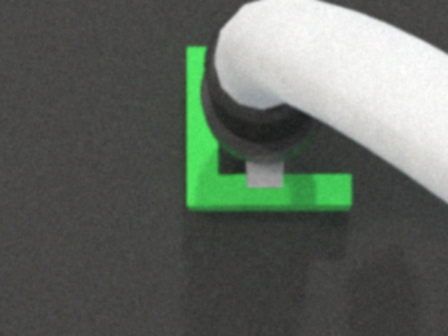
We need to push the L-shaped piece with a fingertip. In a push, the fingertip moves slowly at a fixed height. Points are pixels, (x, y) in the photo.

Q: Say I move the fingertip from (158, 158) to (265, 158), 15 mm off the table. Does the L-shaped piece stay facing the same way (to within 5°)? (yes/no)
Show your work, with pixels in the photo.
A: In the photo, it goes mostly right.
The center of mass is at (240, 158).
The push's line passes through the center of mass.
Pushing right, through the center of mass, slides it with almost no turn.
Answer: yes
